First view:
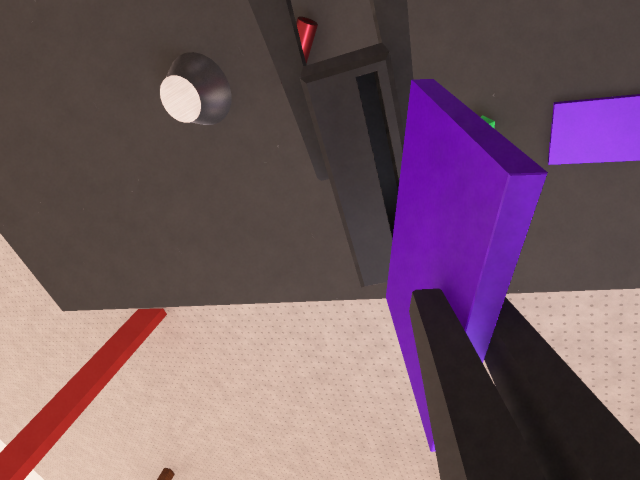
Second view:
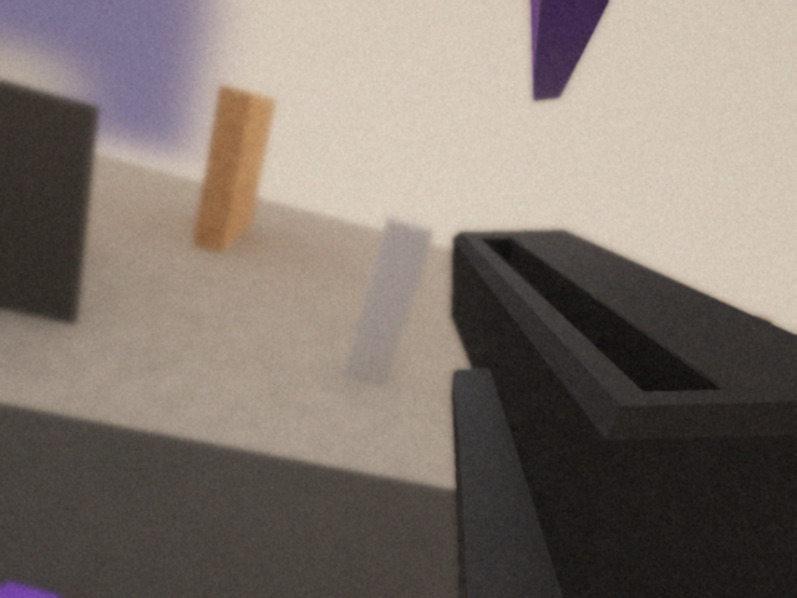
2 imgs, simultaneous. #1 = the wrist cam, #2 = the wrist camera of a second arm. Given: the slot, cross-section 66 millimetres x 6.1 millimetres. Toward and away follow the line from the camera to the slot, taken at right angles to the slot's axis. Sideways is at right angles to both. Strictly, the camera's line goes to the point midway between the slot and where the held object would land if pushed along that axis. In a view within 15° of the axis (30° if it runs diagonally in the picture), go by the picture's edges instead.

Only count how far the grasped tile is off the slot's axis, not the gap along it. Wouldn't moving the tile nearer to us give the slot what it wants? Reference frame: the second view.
No
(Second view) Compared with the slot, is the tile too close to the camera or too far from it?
Too close
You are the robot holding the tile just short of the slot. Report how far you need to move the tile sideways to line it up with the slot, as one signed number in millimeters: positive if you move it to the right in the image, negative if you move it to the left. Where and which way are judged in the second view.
+0.7 mm
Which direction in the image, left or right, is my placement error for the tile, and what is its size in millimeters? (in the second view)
Left, 0.7 mm
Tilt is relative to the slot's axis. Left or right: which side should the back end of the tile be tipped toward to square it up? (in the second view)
Right
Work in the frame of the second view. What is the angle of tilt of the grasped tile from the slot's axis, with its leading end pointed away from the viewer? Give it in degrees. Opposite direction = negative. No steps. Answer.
-2
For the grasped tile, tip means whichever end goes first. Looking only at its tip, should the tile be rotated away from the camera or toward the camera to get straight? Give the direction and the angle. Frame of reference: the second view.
Away from the camera, 2°
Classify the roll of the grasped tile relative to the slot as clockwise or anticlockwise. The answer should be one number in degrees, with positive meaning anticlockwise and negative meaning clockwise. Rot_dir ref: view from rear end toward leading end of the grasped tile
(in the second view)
-16
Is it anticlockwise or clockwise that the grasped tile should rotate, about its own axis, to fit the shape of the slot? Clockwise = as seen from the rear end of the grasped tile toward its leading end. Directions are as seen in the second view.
Anticlockwise
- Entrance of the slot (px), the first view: (388, 176)
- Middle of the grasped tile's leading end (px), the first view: (405, 205)
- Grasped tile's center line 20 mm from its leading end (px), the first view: (426, 250)
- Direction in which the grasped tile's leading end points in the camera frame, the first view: [-0.06, -0.56, 0.83]
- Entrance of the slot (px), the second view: (547, 279)
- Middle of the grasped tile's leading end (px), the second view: (556, 68)
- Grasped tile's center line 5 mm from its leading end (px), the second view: (555, 22)
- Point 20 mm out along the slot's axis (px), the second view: (558, 129)
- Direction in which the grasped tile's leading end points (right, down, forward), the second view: [0.09, 0.97, 0.22]
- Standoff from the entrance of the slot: 26.9 mm
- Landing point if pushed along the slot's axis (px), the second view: (541, 286)
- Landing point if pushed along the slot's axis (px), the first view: (392, 166)
